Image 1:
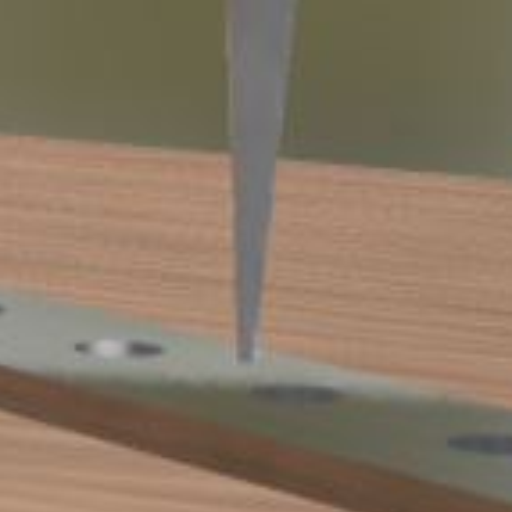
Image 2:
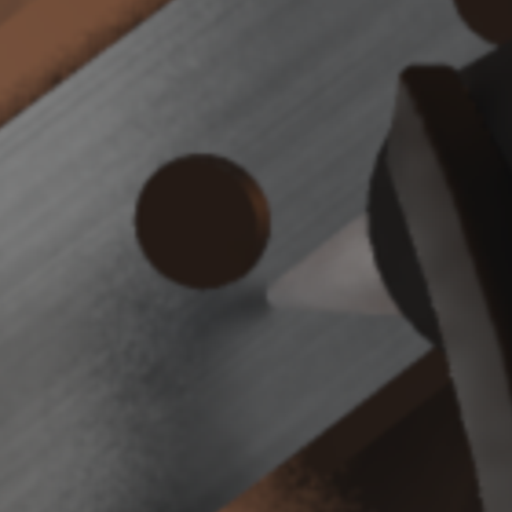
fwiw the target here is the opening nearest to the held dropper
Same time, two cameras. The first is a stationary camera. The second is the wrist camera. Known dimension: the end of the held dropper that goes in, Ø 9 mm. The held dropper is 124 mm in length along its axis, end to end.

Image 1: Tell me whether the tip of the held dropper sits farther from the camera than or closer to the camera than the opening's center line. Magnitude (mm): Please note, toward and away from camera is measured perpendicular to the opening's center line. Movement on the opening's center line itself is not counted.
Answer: closer, 4.7 mm
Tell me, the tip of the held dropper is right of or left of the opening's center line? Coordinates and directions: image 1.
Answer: left
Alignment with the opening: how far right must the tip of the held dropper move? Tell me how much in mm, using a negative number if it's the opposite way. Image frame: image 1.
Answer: 5.1
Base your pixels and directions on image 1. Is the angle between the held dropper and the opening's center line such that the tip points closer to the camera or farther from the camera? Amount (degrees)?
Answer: closer, 1 degree
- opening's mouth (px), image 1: (296, 393)
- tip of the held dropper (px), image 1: (244, 361)
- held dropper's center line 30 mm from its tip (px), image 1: (259, 42)
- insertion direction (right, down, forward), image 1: [-0.05, 0.99, 0.10]
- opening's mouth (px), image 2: (202, 221)
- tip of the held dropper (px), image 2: (280, 295)
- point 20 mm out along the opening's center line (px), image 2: (260, 190)
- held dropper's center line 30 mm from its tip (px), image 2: (389, 261)
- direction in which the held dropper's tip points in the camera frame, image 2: [0.01, 0.14, 0.99]
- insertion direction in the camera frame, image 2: [0.00, 0.14, 0.99]
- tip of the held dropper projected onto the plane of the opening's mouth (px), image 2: (269, 298)
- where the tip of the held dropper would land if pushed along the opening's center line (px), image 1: (243, 400)
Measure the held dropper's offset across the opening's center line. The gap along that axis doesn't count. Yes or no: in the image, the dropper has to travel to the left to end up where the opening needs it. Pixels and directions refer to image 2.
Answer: Yes
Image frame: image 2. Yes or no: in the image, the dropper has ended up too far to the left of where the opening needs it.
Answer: No
